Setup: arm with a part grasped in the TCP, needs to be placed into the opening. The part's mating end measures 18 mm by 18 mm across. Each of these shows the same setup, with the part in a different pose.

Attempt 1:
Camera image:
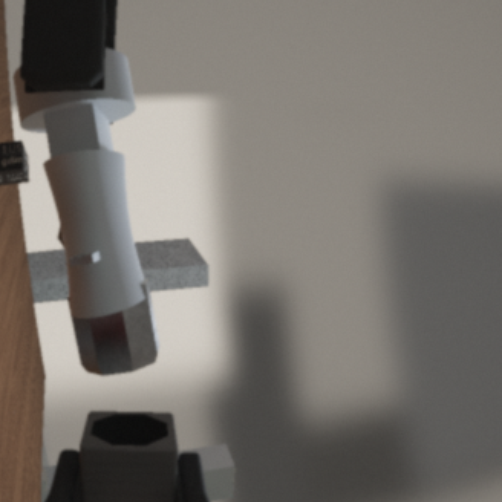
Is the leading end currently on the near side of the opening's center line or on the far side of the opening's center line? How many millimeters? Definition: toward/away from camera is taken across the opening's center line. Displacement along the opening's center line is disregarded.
far side, 2.3 mm
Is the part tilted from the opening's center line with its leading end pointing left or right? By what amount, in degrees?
right, 11.2°

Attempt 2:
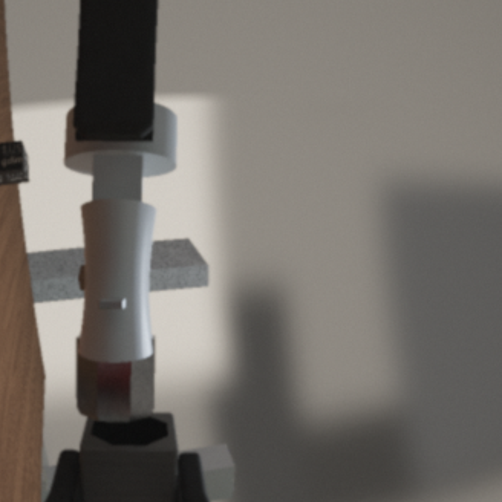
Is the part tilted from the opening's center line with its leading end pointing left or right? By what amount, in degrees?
left, 0.1°

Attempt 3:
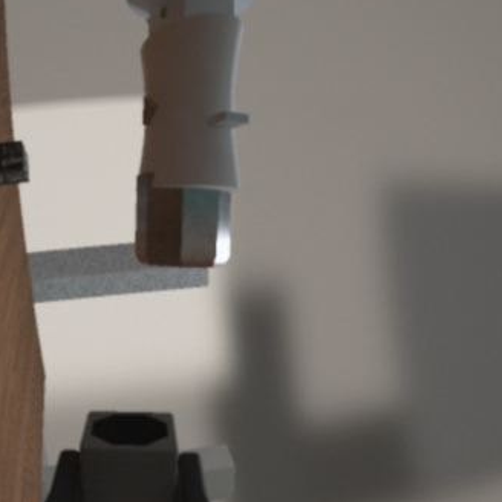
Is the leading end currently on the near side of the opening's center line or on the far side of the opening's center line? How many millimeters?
near side, 7.2 mm
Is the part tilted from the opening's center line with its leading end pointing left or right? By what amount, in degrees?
0.0°

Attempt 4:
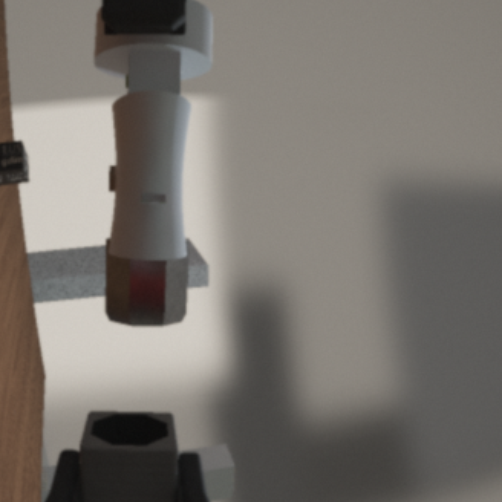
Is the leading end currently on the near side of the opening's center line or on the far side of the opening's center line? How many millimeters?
far side, 1.2 mm
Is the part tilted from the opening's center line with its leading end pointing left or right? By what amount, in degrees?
0.0°

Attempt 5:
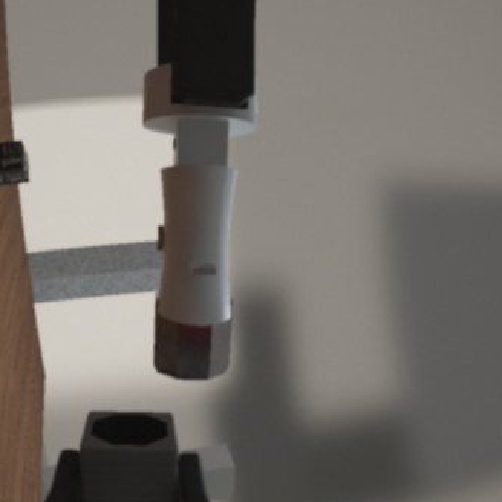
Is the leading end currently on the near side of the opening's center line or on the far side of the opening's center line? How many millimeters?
far side, 6.4 mm
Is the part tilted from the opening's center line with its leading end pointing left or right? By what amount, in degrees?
0.0°

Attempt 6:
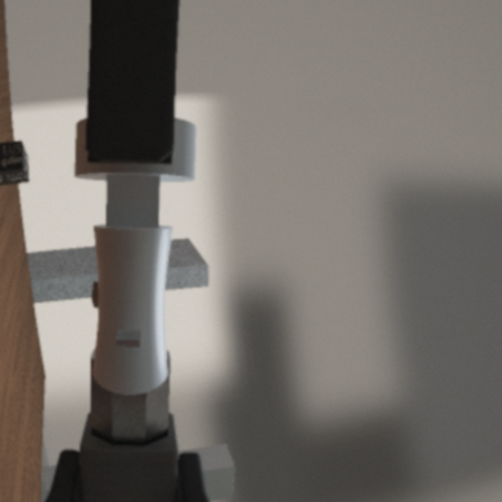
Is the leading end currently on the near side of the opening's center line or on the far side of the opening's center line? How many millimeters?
0.0 mm
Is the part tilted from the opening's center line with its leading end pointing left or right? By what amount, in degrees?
0.0°

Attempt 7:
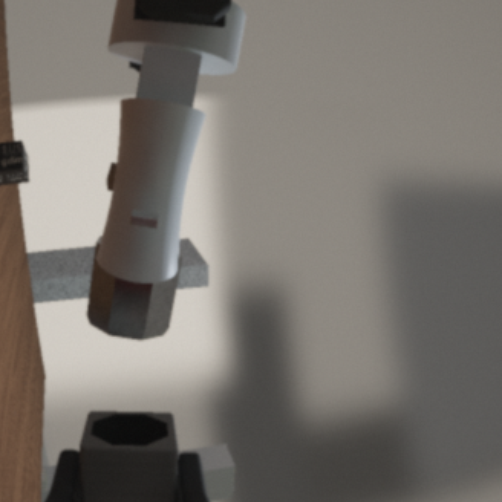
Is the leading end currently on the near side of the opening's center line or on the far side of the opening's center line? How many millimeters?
near side, 1.9 mm
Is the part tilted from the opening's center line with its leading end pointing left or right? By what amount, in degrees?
left, 7.5°

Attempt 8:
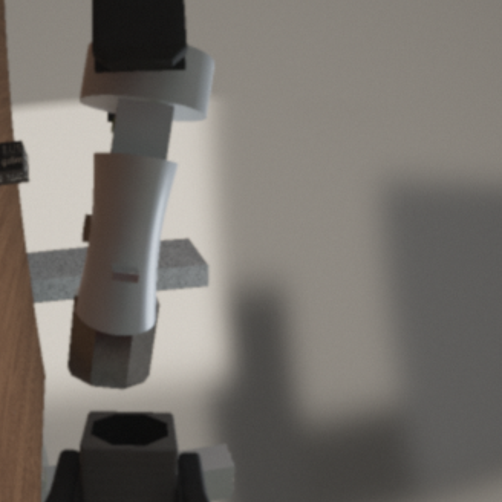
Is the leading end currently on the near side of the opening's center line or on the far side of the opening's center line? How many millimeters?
near side, 3.3 mm
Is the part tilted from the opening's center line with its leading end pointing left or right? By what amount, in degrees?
left, 6.2°
